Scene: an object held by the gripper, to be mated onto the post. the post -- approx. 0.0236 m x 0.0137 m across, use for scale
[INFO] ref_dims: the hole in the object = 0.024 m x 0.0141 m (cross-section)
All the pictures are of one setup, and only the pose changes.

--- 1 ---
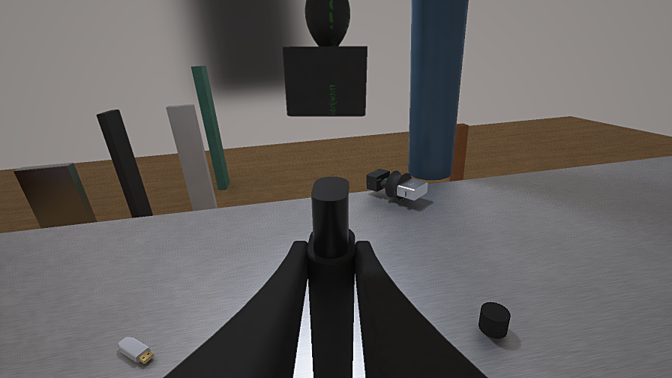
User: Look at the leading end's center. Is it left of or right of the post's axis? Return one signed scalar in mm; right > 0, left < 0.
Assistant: 0.0

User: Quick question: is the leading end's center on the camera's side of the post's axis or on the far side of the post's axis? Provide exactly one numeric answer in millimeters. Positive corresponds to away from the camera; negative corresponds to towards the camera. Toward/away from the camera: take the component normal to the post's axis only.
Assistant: 0.0

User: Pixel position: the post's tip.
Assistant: (330, 187)

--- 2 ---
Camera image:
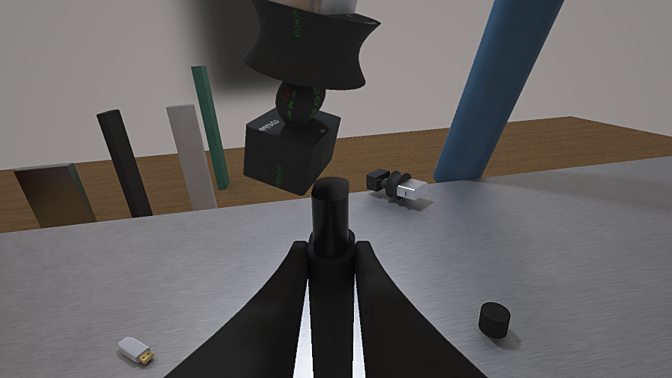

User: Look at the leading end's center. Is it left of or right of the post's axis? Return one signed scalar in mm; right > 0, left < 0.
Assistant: -14.7

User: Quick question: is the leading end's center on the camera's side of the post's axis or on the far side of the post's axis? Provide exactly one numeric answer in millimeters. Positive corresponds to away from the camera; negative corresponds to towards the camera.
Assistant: 7.3

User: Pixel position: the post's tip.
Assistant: (330, 187)

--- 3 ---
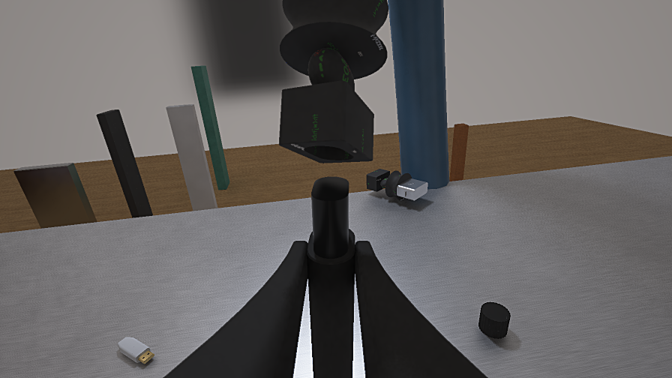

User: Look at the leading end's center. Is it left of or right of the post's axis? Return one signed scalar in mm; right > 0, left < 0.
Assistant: -0.1

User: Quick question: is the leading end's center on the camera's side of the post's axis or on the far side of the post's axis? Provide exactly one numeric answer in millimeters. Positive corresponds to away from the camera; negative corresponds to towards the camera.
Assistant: 0.0

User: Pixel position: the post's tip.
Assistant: (330, 187)

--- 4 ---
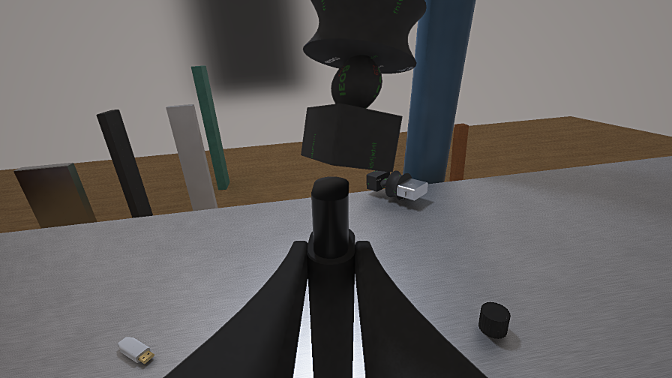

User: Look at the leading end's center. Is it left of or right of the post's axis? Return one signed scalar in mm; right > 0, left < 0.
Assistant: 4.7

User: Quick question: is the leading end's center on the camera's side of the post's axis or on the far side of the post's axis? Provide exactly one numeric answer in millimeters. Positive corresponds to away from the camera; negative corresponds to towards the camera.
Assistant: 1.1

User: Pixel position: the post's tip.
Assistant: (330, 187)

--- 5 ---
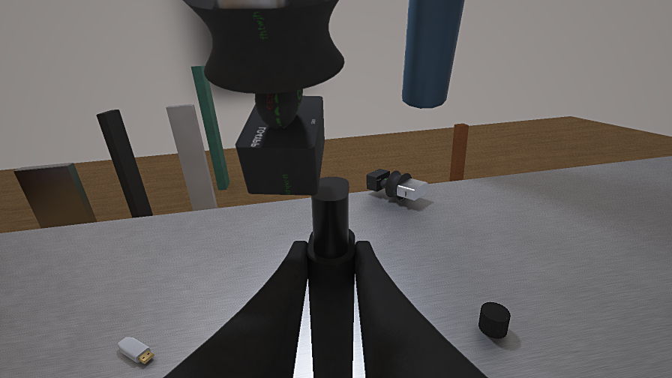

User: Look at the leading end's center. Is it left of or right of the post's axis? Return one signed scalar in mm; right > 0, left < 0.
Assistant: -14.8

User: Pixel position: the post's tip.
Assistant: (330, 187)

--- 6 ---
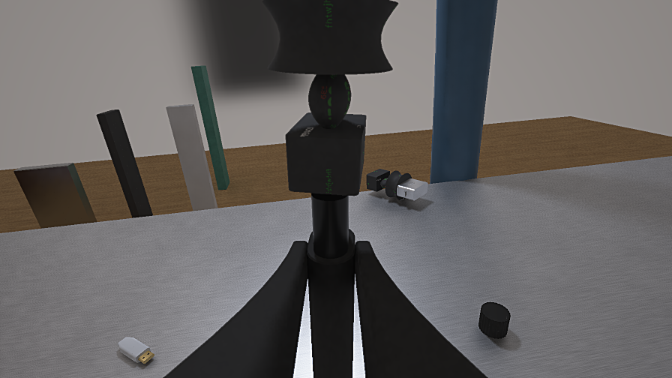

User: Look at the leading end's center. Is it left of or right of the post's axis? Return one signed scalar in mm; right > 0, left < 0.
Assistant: -0.1

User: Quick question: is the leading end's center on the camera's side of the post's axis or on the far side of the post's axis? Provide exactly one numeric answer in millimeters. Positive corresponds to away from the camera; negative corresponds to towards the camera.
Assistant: -0.1

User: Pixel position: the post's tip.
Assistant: (330, 187)

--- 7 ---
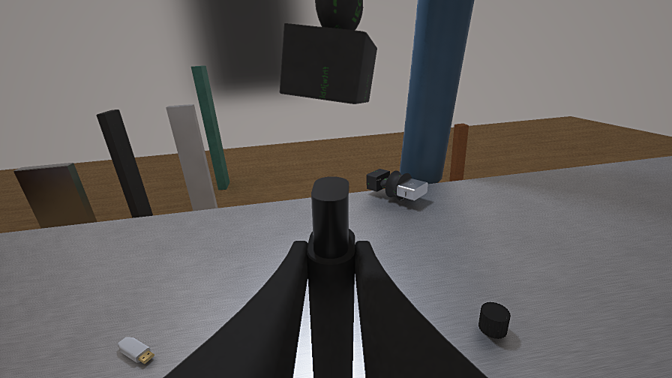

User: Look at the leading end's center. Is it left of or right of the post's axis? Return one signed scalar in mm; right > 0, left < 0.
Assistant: 0.0

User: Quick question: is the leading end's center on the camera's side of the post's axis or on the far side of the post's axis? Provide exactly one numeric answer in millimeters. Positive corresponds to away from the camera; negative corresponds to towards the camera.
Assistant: 0.0

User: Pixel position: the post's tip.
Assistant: (330, 187)

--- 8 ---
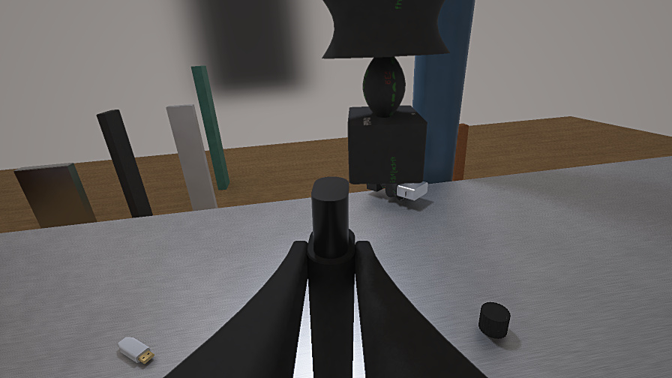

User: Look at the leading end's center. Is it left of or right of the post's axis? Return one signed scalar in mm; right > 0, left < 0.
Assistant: 18.9

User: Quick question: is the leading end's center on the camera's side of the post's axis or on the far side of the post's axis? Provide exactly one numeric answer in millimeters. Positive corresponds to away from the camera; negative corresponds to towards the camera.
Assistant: -0.2

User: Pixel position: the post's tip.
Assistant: (330, 187)
